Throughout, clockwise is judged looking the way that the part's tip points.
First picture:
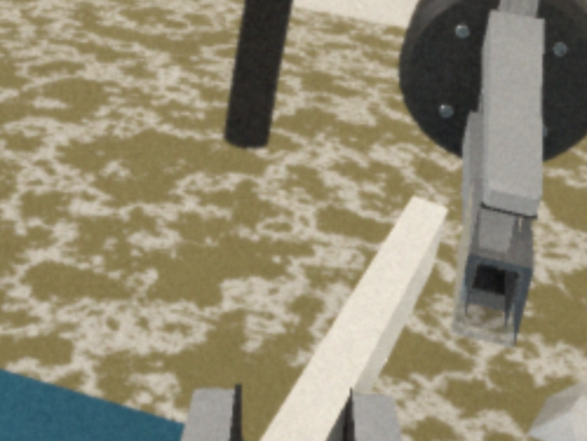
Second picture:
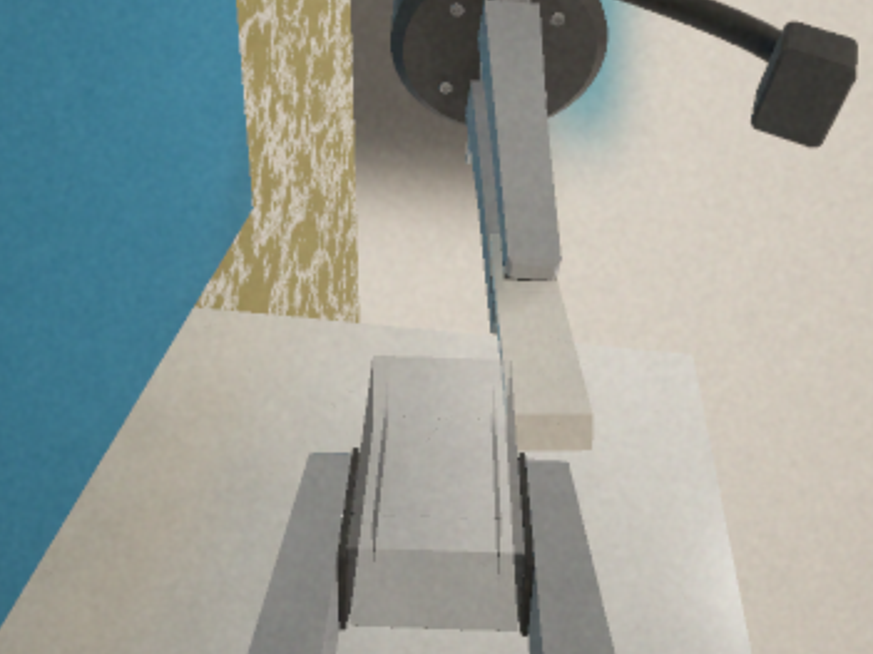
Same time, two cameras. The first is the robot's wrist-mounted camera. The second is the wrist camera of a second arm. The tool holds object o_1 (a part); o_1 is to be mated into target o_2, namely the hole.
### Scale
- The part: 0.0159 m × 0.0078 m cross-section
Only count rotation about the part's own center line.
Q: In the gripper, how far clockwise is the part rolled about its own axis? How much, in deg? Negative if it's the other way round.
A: 9
